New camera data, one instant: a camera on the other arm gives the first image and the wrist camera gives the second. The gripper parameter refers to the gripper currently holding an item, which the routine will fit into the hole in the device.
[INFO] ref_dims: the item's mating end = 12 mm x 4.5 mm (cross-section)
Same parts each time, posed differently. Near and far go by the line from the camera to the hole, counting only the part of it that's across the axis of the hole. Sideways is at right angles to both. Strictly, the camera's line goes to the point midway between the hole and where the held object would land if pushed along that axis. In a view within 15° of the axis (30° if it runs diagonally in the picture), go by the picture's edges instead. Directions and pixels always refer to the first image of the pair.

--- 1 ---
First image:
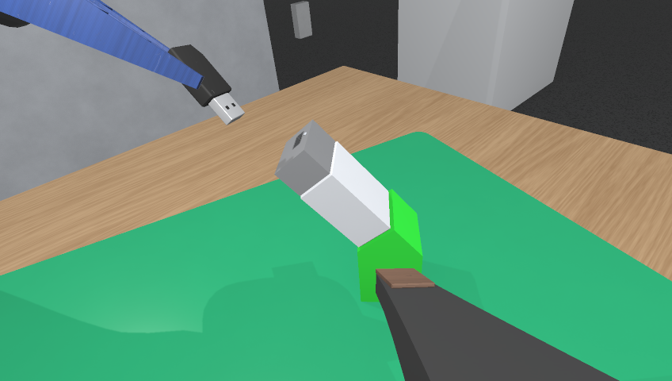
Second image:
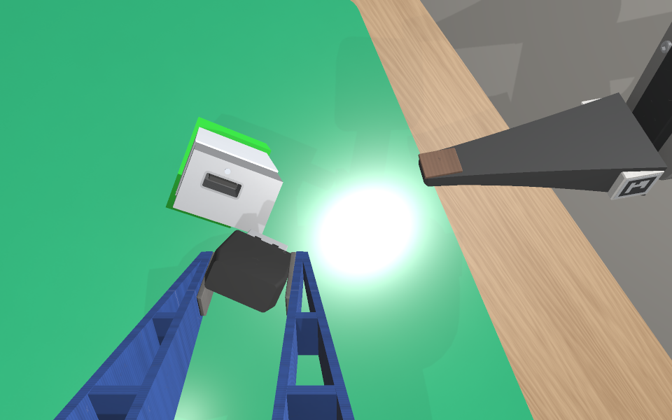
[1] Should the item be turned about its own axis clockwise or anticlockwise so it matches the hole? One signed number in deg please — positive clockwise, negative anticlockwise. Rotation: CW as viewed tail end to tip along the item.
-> -2
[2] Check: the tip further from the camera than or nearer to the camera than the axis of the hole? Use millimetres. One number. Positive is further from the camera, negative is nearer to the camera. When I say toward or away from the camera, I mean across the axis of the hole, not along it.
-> -10.2
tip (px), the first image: [236, 119]
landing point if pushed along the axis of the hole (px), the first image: [285, 162]
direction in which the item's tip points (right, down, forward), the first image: [0.63, 0.75, 0.17]

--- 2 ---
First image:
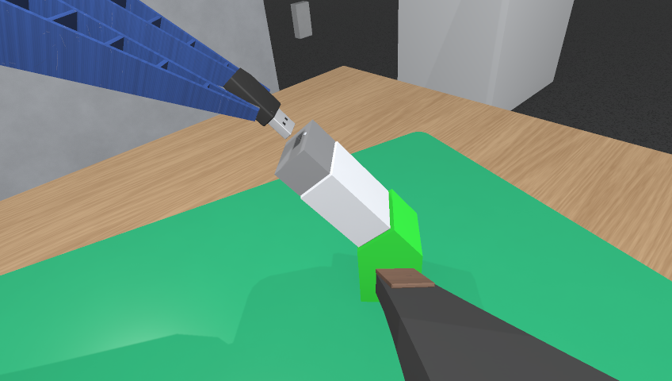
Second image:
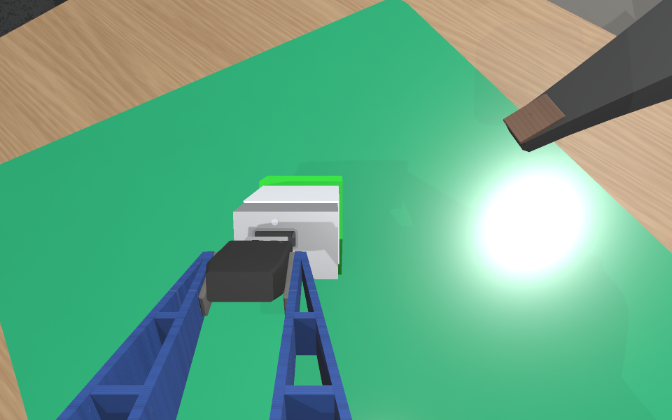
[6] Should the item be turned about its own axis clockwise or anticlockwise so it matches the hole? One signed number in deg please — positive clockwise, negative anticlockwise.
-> 0
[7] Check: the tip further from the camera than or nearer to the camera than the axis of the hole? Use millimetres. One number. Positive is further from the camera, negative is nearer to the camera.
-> 1.4
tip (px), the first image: [290, 131]
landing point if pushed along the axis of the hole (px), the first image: [298, 138]
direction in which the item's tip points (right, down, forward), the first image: [0.69, 0.62, 0.38]

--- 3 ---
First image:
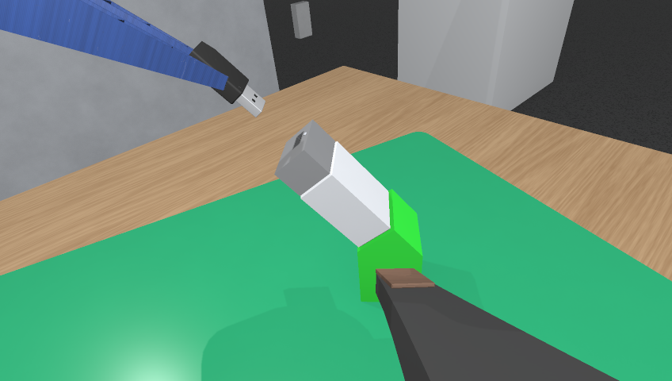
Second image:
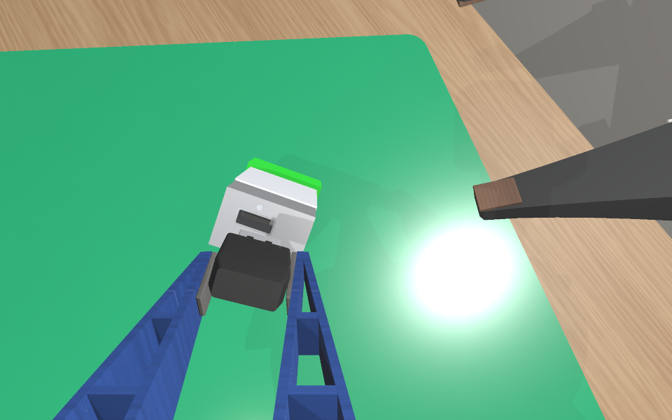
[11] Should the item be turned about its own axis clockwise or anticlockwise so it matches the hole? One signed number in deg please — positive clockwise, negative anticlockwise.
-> 3
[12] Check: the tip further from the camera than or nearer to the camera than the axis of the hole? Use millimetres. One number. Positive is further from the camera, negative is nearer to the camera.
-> -3.9
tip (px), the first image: [261, 109]
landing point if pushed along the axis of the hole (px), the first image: [297, 143]
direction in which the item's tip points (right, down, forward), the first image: [0.69, 0.58, 0.43]
